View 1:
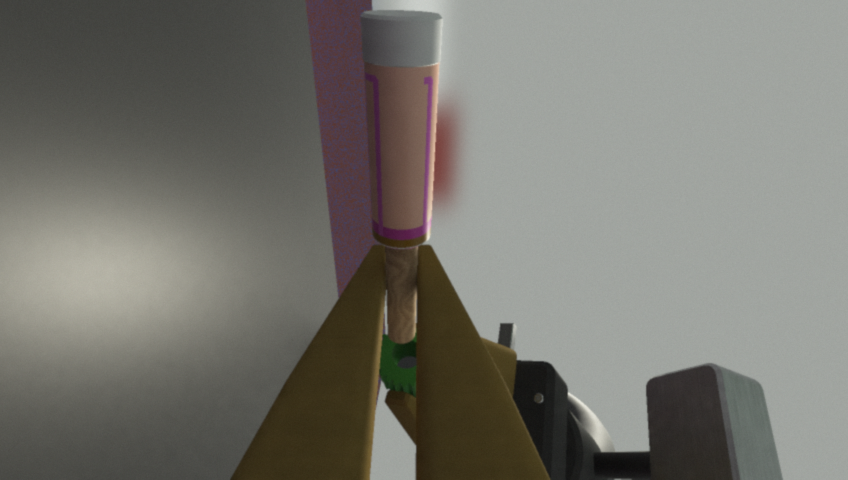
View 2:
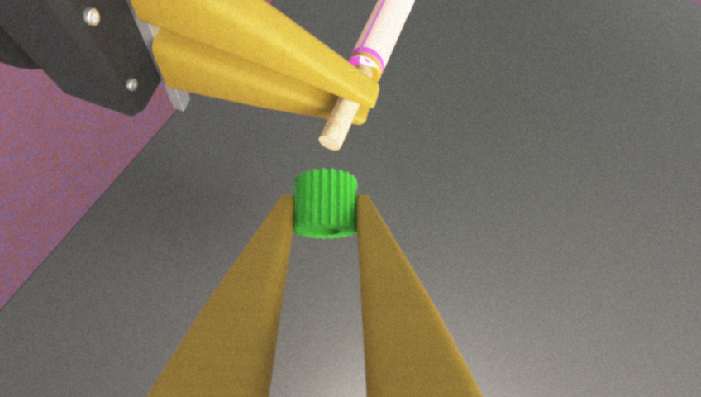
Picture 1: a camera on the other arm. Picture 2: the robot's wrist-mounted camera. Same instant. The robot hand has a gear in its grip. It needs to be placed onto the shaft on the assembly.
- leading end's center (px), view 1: (406, 353)
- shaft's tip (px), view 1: (401, 332)
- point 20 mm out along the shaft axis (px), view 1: (401, 372)
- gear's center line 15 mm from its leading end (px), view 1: (408, 366)
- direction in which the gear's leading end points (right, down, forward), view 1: [-0.03, -0.56, -0.83]
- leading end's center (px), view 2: (325, 181)
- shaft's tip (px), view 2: (329, 143)
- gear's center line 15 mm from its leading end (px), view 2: (325, 219)
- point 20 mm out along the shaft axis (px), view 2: (309, 186)
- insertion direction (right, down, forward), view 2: [0.36, -0.87, 0.33]
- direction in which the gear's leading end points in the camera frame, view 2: [-0.01, -0.95, 0.31]
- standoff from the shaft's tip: 15.9 mm
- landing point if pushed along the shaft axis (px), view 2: (341, 146)
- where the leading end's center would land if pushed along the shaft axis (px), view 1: (407, 322)

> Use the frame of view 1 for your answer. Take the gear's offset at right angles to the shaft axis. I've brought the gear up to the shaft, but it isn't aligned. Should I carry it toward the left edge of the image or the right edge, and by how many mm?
The left edge, 1.9 mm

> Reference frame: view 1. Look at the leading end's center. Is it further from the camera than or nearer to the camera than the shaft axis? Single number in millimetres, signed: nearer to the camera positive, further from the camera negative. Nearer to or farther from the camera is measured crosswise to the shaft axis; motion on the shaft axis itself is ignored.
-4.7

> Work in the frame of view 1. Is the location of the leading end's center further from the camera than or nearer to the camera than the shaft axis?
further

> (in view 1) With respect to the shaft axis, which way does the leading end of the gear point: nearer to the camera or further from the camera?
nearer

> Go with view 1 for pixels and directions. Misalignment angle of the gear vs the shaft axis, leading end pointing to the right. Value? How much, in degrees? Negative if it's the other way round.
-4

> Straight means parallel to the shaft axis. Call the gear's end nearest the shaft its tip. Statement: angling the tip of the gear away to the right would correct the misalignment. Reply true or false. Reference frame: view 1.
true

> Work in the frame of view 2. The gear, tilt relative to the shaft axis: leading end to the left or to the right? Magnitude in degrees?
left, 22 degrees

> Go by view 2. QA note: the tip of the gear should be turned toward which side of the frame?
Right
